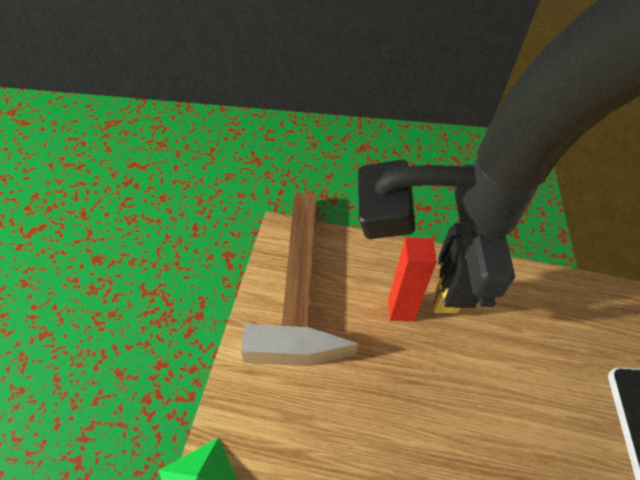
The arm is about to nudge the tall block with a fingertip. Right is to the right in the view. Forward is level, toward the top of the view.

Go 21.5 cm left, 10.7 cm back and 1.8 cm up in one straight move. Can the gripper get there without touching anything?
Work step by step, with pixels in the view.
Path of the gripper's tip: (444, 306) to (206, 409)
Height above the table: 1.0 cm to 2.8 cm
After 1.6 cm, a finger hits the tall block at (424, 278).
Answer: No.
